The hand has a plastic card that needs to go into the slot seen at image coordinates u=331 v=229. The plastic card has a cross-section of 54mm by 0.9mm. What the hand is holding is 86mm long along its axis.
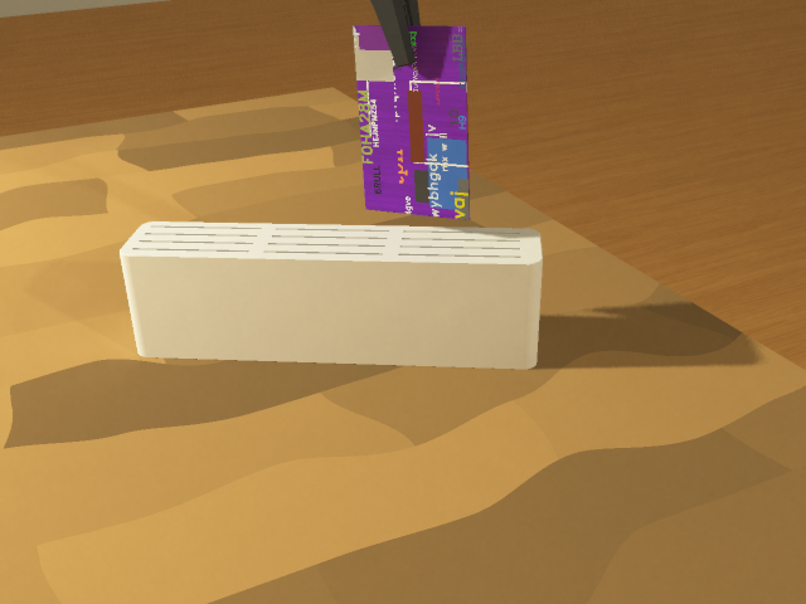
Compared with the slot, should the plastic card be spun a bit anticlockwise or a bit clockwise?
anticlockwise

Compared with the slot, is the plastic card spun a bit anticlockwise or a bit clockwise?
clockwise

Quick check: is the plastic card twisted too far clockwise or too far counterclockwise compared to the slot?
clockwise

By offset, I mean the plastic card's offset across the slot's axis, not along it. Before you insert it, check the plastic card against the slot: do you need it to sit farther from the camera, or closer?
Farther

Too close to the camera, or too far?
Too close.

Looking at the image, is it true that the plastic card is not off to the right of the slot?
No

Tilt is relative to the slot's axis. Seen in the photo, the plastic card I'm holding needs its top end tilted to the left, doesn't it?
No

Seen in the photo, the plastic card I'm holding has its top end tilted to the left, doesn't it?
Yes

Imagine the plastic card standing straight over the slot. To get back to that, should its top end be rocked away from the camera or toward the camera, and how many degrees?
Toward the camera, 5 degrees.

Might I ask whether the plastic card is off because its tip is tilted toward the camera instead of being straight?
Yes

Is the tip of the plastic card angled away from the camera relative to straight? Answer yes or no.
no
